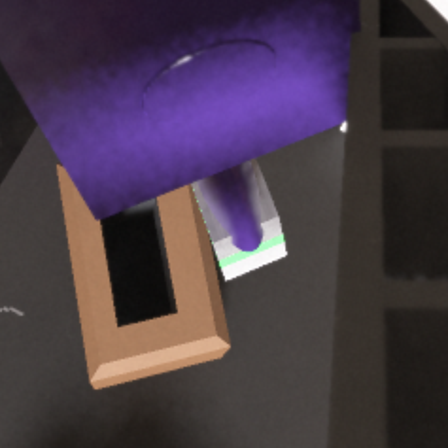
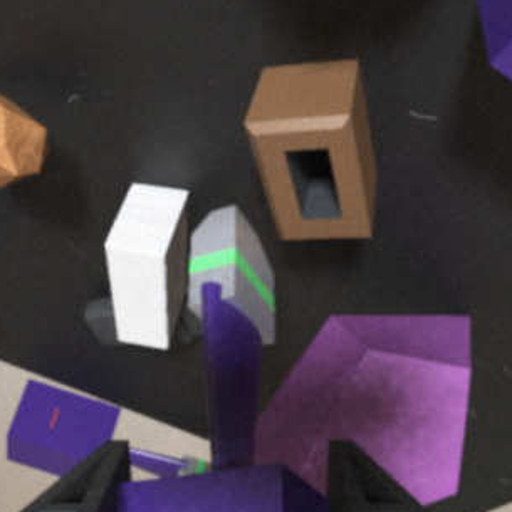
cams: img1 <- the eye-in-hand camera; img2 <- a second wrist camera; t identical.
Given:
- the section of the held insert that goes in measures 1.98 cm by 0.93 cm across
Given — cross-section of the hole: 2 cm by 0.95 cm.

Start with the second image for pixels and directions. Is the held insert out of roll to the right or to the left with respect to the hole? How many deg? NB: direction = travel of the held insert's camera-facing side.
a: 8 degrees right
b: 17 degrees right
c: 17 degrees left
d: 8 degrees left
d
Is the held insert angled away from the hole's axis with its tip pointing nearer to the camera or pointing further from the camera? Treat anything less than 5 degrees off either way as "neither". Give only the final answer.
nearer
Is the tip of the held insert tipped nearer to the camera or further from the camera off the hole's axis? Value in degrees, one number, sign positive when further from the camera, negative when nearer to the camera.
-7
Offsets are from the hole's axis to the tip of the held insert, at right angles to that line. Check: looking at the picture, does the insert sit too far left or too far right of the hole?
Too far left
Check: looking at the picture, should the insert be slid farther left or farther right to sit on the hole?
Farther right
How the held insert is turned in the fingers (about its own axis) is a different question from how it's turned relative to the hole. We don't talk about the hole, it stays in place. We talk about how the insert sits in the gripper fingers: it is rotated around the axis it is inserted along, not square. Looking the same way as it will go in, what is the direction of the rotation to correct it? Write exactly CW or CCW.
CW
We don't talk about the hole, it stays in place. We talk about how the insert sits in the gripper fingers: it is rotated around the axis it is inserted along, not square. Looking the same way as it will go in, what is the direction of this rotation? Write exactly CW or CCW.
CCW
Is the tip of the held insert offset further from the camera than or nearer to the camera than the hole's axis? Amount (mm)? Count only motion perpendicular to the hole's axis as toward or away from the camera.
6 mm further
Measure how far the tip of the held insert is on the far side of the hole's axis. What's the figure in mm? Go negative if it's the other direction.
6
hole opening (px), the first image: (136, 257)
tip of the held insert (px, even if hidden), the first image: (239, 225)
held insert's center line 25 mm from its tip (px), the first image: (221, 165)
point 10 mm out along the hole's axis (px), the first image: (136, 247)
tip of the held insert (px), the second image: (234, 223)
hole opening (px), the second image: (314, 185)
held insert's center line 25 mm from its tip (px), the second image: (233, 324)
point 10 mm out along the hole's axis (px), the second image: (308, 215)
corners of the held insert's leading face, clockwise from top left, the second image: (211, 211), (235, 205), (256, 235), (234, 241)
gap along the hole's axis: 12 mm
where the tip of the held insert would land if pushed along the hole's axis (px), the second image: (245, 188)
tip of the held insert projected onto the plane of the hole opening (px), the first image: (233, 238)
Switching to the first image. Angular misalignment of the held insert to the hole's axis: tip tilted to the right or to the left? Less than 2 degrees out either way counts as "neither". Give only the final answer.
right
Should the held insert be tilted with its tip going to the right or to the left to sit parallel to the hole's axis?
left
